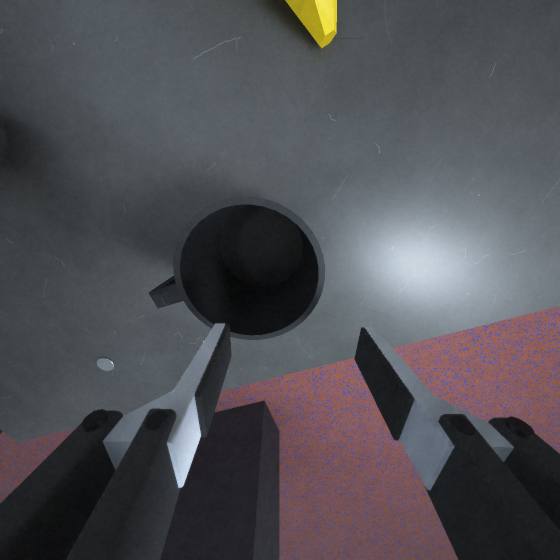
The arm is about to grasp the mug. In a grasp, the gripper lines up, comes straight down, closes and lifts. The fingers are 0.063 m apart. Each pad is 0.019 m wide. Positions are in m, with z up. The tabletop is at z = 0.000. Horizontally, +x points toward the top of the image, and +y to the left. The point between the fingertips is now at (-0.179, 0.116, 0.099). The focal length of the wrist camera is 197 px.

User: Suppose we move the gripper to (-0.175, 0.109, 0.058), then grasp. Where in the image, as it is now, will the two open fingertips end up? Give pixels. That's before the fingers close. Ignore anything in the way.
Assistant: (253, 296) and (345, 299)

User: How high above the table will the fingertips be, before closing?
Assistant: 0.058 m

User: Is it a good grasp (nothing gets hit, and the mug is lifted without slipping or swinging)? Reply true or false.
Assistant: true
